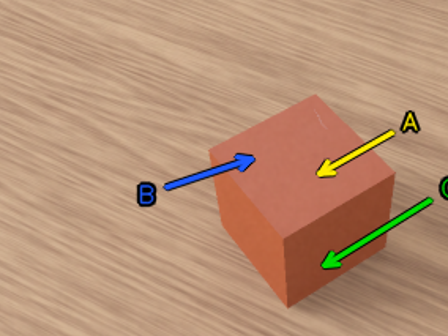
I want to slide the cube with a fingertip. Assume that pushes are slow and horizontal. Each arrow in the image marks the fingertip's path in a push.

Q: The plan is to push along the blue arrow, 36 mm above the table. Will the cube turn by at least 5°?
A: Yes.
